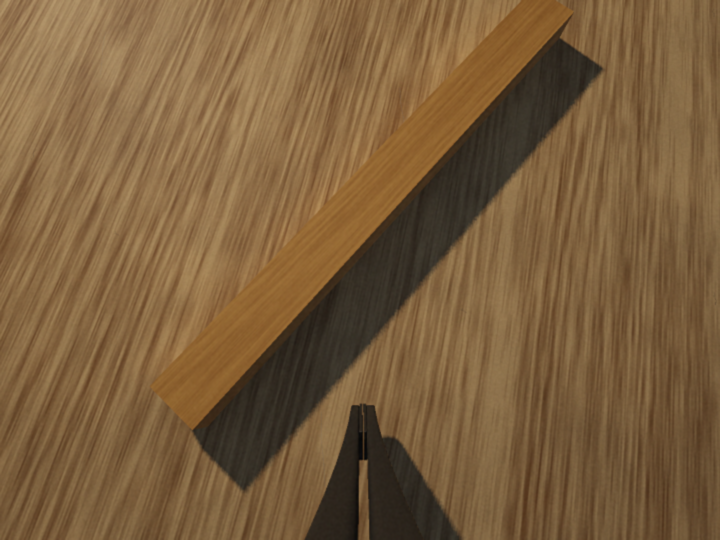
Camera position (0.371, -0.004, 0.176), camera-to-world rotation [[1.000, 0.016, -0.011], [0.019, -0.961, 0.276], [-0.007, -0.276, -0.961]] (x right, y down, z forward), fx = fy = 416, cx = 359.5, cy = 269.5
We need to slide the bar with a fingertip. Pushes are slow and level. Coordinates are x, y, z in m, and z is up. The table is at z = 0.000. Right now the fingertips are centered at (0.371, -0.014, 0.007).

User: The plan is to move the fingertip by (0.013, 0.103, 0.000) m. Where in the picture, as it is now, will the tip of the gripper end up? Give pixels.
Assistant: (395, 176)

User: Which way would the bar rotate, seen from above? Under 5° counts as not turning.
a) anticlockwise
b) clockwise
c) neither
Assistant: c
